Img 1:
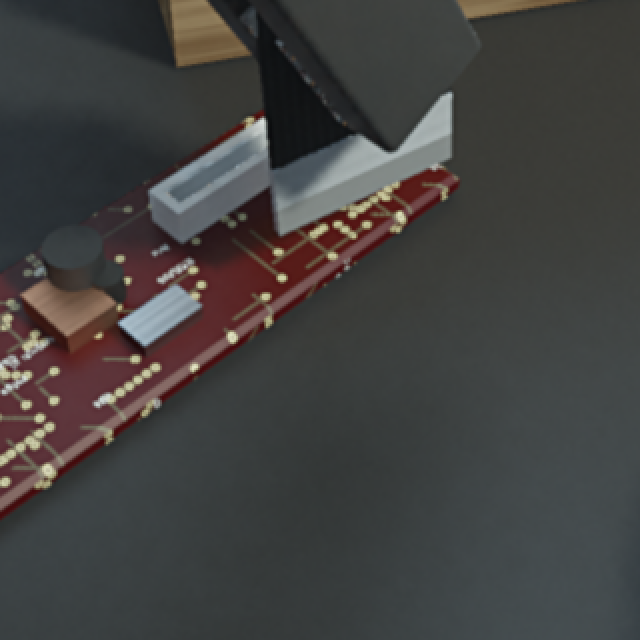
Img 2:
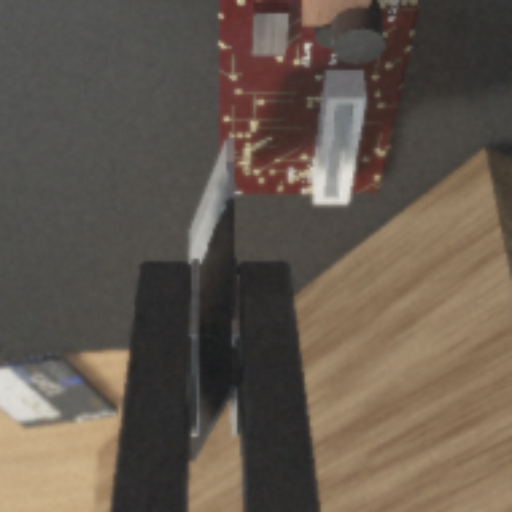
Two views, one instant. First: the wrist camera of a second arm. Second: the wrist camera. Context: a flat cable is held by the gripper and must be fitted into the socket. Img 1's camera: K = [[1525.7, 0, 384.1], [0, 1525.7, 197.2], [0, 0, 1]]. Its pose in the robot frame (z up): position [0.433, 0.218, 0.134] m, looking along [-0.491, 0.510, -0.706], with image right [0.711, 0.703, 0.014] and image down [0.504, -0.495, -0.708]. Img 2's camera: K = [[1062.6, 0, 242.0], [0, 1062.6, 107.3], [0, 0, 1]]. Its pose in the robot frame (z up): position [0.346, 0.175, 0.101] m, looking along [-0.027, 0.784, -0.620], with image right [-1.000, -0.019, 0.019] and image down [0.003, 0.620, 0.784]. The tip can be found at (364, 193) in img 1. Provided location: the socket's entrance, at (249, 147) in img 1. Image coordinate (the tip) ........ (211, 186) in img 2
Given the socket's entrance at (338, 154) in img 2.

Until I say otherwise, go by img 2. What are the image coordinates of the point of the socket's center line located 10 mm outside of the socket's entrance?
(343, 210)
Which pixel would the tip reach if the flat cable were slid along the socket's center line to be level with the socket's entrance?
(211, 157)
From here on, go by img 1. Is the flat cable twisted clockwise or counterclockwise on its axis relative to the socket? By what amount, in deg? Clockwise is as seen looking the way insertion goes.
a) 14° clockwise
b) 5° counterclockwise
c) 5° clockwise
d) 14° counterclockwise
a
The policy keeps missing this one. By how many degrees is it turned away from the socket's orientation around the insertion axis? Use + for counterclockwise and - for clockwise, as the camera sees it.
-14°
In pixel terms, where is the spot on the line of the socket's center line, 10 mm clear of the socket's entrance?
(245, 84)
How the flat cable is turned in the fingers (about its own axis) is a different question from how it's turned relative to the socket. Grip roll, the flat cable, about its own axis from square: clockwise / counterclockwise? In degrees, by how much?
14° clockwise
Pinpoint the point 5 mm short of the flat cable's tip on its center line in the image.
(363, 161)
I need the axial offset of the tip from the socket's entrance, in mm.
5
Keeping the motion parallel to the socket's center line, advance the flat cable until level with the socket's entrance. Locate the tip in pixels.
(364, 224)
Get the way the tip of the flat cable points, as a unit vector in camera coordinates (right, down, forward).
[0.02, 0.69, 0.73]
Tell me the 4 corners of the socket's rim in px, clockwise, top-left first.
(166, 190), (313, 97), (326, 106), (180, 201)
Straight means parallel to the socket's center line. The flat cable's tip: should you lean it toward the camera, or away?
toward
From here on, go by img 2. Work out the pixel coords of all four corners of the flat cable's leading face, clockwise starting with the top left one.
(226, 138), (234, 139), (197, 229), (190, 228)
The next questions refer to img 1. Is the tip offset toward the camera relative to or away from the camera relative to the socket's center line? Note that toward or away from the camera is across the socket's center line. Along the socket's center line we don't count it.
Toward
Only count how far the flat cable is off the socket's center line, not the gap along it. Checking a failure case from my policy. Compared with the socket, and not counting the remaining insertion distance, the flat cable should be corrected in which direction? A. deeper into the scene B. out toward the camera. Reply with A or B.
A
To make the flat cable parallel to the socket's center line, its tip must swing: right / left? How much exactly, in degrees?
2° left
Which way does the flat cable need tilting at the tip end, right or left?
Left
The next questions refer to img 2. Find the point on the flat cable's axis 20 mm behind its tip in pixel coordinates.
(211, 306)
